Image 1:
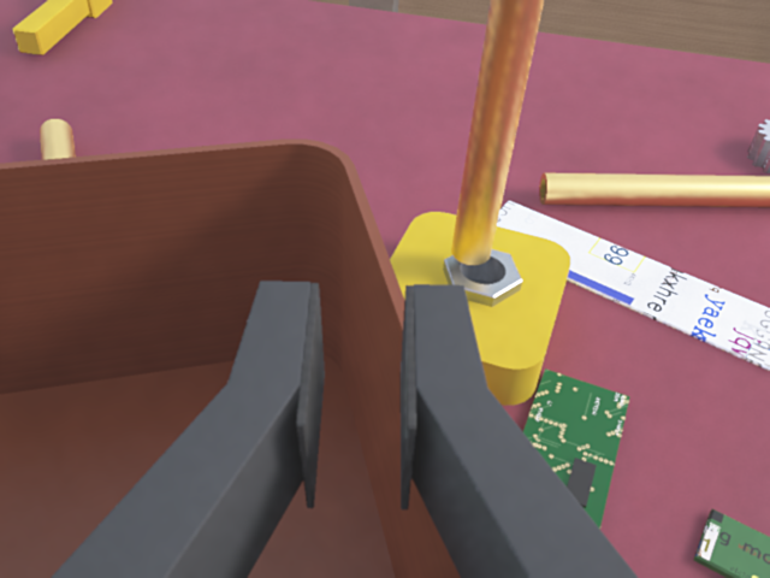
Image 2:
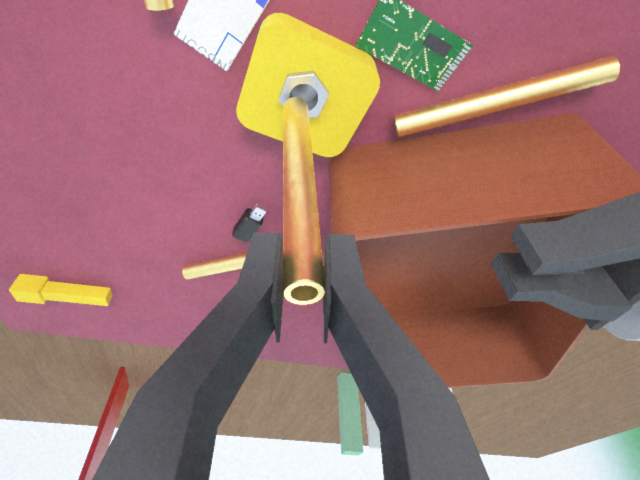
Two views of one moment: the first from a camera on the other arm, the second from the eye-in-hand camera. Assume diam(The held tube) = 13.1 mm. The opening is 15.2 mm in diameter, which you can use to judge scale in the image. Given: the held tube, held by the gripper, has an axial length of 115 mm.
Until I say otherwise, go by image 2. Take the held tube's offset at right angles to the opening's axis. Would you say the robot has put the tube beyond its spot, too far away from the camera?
Yes

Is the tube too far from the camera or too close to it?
Too far from the camera, by 4 mm.

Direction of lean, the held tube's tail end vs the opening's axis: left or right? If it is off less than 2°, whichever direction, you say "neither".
right

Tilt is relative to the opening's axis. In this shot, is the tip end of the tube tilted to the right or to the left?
It's tilted to the left.
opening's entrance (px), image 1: (483, 269)
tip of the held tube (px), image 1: (470, 251)
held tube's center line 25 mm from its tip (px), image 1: (481, 191)
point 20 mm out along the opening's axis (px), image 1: (491, 220)
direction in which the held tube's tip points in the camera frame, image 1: [-0.05, 0.70, 0.72]
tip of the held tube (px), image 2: (295, 109)
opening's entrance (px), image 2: (303, 98)
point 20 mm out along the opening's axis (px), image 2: (302, 117)
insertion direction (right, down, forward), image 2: [0.00, -0.73, 0.68]
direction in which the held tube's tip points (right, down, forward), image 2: [-0.06, -0.73, 0.68]
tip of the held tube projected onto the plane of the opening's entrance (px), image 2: (295, 105)
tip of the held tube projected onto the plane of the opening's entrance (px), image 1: (469, 260)
